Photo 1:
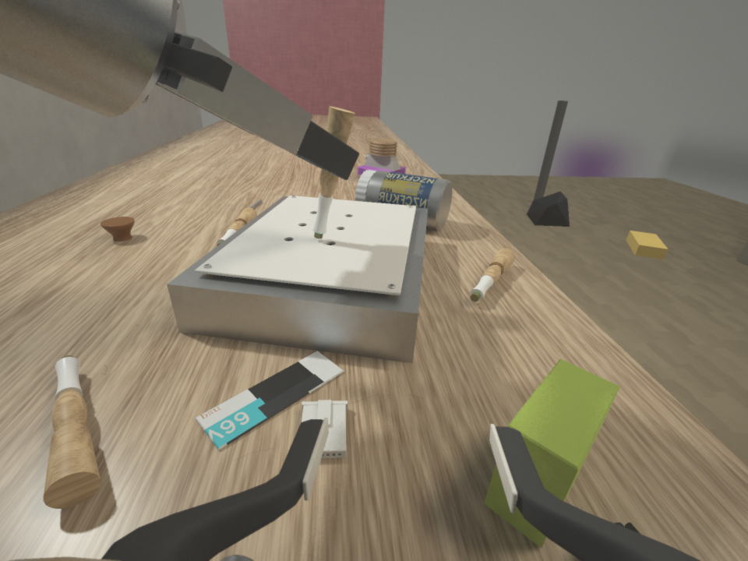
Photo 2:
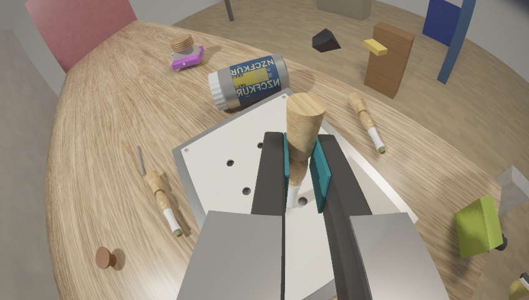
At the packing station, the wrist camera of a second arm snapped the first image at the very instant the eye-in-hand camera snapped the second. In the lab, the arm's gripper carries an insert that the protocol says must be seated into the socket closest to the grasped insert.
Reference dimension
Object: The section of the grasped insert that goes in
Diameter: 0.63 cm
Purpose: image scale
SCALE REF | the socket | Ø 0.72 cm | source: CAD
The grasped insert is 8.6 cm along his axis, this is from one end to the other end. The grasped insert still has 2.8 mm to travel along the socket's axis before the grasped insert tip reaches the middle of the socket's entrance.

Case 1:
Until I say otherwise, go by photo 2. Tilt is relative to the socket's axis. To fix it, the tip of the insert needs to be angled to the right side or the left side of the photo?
It needs to be angled to the right side.
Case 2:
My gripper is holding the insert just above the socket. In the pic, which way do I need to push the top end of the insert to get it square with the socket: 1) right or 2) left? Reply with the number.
2
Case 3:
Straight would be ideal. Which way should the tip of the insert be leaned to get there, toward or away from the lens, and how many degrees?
Away from the lens, 9°
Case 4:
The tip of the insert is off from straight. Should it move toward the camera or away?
away
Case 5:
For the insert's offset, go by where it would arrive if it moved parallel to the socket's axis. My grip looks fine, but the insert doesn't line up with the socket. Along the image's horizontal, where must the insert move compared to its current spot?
To the right of it.
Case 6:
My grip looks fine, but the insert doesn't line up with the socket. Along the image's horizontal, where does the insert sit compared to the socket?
To the left of it.
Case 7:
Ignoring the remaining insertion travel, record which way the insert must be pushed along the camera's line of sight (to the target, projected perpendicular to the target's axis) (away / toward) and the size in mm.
Away, 3.1 mm
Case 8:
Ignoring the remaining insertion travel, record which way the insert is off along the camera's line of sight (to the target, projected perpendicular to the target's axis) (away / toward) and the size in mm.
Toward, 3.1 mm
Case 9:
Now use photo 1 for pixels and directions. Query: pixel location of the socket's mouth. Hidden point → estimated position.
(330, 243)
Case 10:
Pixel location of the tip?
(318, 237)
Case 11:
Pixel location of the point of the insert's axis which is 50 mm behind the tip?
(331, 168)
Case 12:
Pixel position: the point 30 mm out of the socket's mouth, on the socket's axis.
(330, 202)
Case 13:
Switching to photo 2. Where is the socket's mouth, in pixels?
(302, 201)
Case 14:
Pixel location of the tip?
(289, 204)
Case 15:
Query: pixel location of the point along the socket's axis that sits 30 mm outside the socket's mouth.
(303, 184)
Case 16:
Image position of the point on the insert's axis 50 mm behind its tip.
(297, 160)
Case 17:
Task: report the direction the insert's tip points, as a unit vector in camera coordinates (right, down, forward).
[0.00, 0.70, 0.72]
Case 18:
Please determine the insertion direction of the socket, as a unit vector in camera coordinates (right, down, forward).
[0.14, 0.58, 0.80]
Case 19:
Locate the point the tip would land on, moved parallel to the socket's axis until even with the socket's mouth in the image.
(289, 205)
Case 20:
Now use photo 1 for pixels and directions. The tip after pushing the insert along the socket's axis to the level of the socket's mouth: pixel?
(318, 240)
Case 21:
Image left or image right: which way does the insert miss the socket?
Image left
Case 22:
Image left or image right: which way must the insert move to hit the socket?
Image right
